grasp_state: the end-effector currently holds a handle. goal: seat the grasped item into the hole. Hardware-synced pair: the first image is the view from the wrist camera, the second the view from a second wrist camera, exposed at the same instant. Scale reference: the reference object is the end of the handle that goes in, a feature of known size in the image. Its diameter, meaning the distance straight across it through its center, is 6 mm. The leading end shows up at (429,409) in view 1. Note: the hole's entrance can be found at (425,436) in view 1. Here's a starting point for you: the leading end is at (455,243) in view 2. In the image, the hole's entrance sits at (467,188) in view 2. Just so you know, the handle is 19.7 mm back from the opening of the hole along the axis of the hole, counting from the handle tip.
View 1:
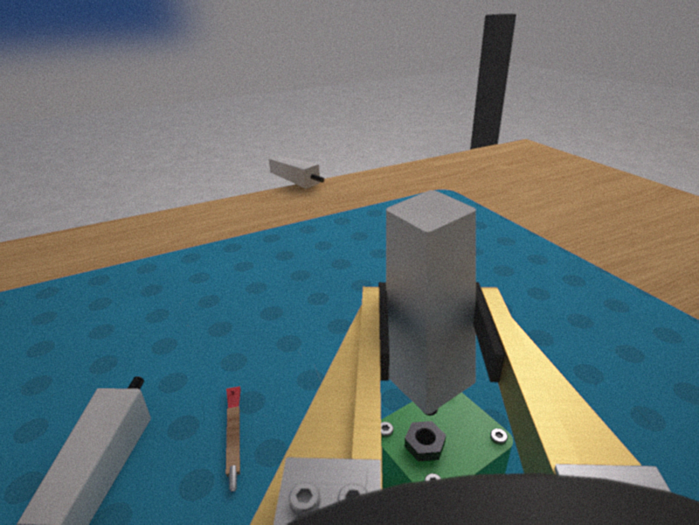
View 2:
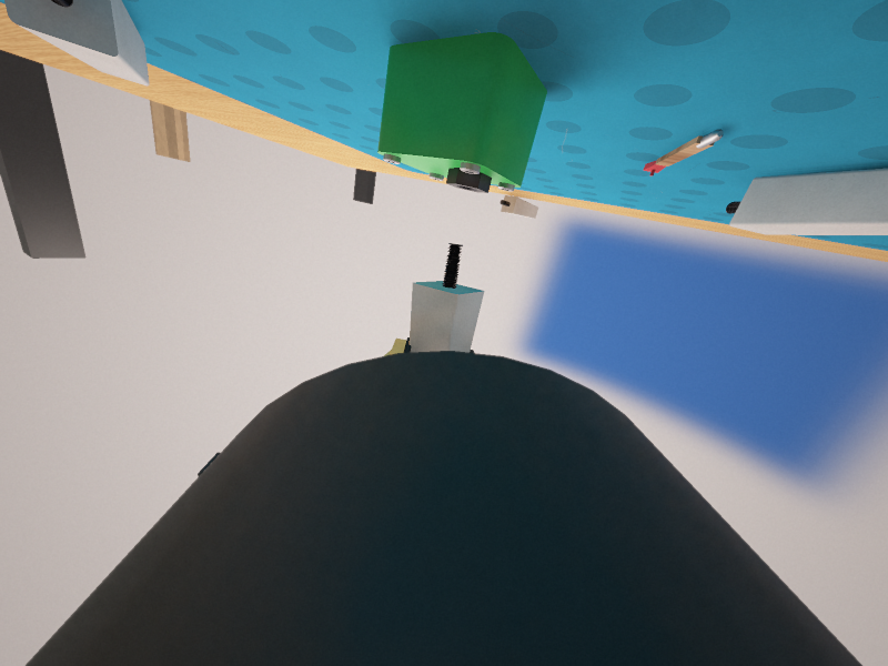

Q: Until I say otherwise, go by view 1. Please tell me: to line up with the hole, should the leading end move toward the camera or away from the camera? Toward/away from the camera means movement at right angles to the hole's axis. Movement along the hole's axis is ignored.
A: away
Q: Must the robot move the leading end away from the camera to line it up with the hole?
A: yes
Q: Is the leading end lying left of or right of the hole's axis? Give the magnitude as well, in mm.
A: right, 0.6 mm
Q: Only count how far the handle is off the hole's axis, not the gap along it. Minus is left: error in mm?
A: 0.6 mm
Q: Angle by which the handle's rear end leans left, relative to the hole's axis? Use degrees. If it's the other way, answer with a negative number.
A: 3
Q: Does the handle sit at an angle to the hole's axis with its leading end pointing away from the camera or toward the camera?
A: away
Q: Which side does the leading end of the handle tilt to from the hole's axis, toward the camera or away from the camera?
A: away
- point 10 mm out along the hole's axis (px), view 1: (427,418)
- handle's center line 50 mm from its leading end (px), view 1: (429,298)
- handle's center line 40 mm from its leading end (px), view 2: (441,342)
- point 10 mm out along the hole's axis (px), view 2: (460,216)
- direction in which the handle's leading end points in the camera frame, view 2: [0.14, -0.94, -0.33]
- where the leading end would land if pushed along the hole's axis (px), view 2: (468,187)
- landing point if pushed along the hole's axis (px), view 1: (426,445)
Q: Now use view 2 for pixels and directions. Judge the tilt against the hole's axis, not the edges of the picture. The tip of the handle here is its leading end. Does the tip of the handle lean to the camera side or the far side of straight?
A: It leans to the far side, by 3°.
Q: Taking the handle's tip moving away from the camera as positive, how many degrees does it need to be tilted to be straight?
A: -3°
